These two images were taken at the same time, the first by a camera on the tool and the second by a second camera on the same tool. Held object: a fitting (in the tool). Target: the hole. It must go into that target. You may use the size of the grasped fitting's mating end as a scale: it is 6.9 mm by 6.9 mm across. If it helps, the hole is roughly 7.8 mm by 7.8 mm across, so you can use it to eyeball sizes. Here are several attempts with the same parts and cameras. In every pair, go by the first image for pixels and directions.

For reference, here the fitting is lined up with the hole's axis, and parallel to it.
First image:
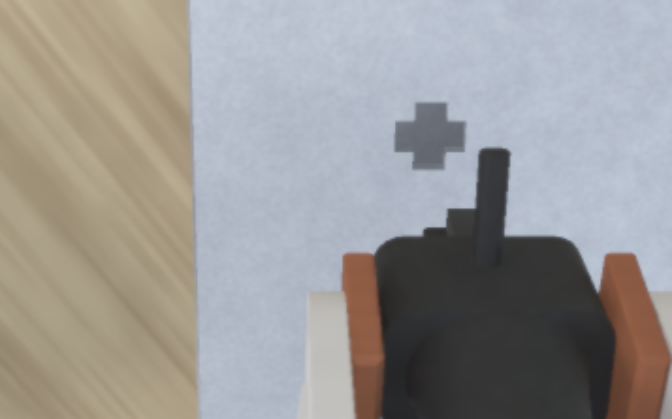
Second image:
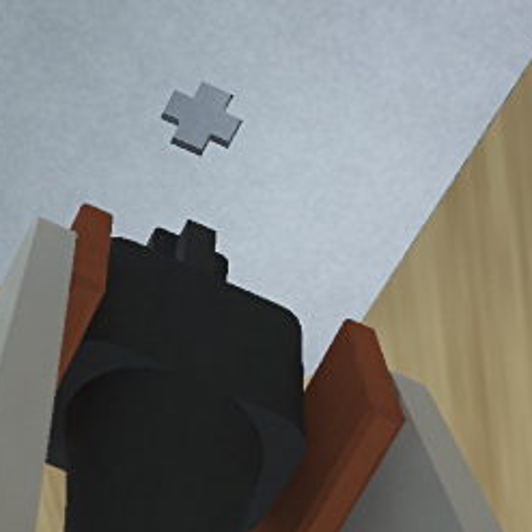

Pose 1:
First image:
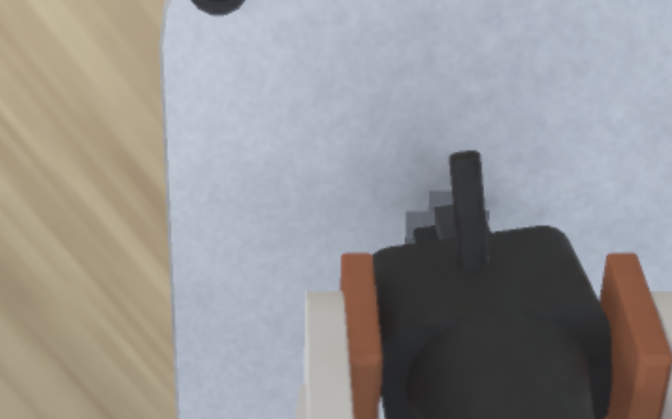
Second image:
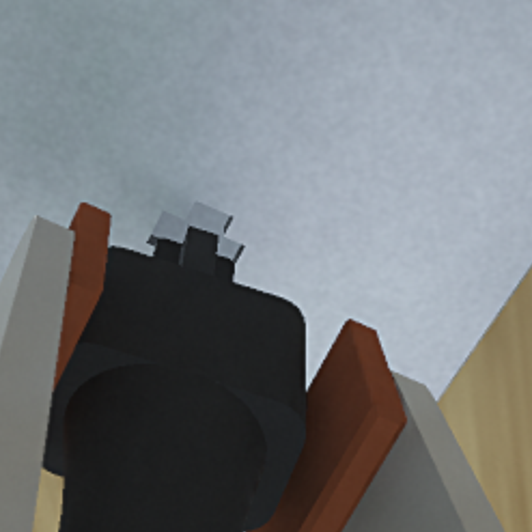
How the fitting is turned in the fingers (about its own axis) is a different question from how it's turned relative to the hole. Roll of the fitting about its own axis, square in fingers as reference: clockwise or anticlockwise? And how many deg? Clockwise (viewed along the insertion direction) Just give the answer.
anticlockwise, 8 deg
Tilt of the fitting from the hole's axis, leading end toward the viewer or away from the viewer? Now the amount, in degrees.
toward, 2 deg
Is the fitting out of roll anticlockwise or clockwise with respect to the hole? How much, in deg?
anticlockwise, 7 deg
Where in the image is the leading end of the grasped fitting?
(449, 234)
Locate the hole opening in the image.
(446, 228)
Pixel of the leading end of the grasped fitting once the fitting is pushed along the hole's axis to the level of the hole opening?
(447, 225)
